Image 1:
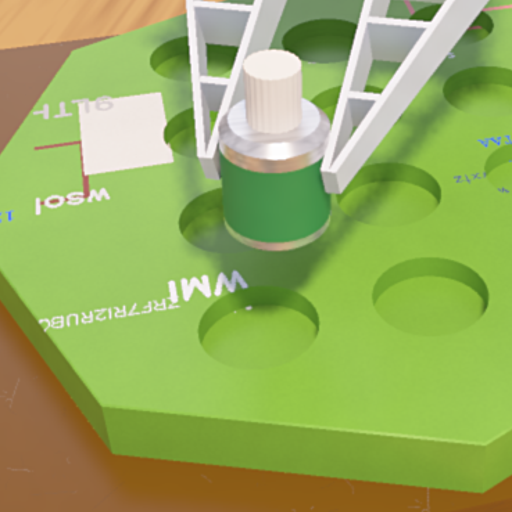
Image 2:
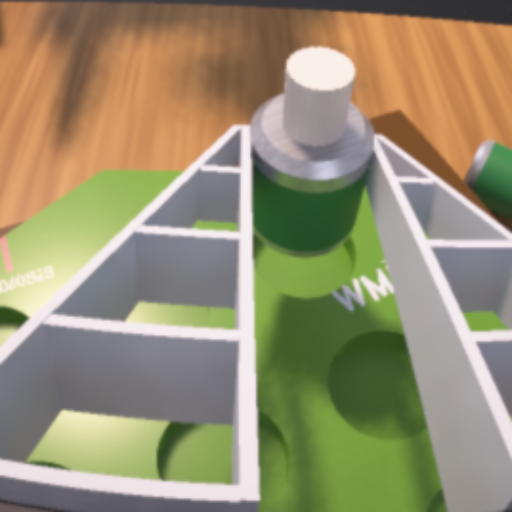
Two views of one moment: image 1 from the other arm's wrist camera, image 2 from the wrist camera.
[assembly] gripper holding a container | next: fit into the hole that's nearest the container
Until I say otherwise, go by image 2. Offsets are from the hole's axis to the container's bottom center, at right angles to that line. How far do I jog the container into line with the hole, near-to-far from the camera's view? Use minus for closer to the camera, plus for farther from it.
+8.2 mm
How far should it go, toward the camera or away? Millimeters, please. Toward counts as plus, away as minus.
-8.2 mm
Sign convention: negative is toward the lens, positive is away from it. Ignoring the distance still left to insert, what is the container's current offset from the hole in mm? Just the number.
-8.2
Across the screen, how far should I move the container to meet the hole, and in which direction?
1.9 mm to the right
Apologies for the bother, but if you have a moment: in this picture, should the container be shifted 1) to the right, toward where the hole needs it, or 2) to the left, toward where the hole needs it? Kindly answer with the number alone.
1
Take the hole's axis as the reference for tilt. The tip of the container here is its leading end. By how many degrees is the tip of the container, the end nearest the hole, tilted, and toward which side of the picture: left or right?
2° to the right
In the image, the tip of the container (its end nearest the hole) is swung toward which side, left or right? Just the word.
right
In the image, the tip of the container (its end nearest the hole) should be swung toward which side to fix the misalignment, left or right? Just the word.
left
